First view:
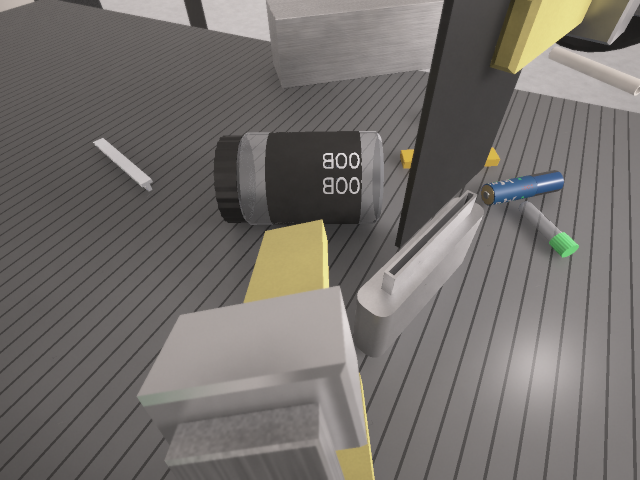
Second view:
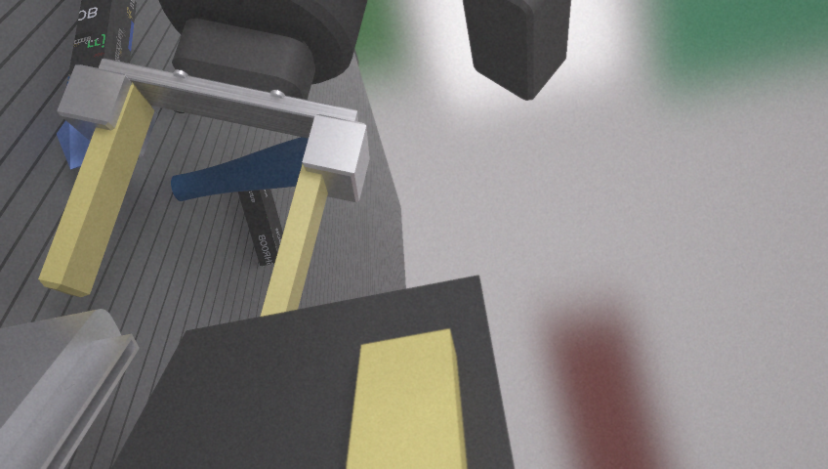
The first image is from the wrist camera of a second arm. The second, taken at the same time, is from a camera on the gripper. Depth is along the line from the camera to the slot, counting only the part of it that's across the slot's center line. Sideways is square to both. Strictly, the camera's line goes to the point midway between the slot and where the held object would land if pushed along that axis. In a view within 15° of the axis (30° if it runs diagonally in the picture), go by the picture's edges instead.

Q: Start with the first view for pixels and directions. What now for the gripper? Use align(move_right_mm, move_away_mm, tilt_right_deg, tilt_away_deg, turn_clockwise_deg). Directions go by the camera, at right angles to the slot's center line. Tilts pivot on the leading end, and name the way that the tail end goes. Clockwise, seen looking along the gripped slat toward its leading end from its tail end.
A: align(0.0, 0.1, 0, 0, 0)
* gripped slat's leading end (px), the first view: (443, 202)
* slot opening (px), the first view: (435, 229)
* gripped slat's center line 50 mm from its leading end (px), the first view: (483, 76)
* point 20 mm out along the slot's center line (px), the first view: (446, 194)
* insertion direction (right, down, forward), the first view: [0.02, 0.66, 0.75]
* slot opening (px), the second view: (77, 429)
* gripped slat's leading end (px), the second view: (141, 418)
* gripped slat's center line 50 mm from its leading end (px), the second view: (356, 380)
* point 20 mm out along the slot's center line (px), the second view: (160, 415)
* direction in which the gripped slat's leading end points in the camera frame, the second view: [-0.98, 0.19, 0.10]
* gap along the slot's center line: 15.6 mm
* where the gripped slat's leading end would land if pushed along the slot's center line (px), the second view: (77, 429)
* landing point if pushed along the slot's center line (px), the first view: (435, 229)

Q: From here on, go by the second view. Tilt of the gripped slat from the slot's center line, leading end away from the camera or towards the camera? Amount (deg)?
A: 0°
